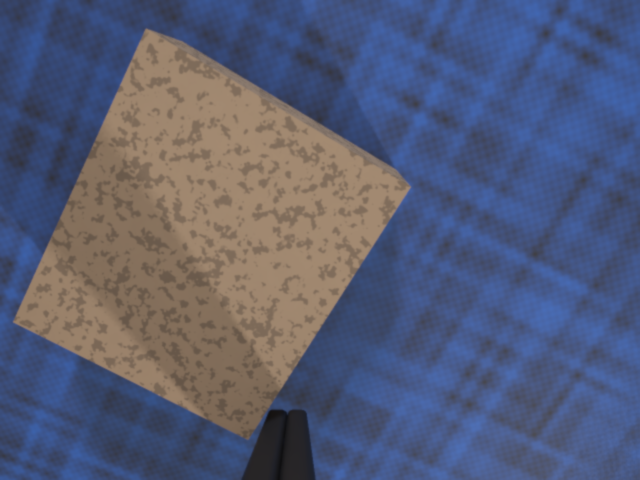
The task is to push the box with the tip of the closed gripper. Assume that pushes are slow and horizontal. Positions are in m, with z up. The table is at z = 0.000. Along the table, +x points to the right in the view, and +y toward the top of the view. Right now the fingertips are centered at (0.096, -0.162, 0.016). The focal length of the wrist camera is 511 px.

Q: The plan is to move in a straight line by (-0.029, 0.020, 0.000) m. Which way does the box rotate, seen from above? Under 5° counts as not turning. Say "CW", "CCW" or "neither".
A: CW
